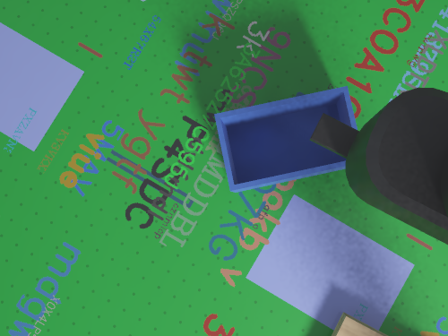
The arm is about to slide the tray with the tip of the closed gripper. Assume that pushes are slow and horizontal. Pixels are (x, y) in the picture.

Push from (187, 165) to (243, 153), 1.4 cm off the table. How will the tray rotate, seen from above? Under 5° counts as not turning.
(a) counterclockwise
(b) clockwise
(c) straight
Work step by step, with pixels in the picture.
In the picture, it goes mostly right.
The center of mass is at (288, 142).
The push's line passes through the center of mass.
Pushing right, through the center of mass, slides it with almost no turn.
Answer: c
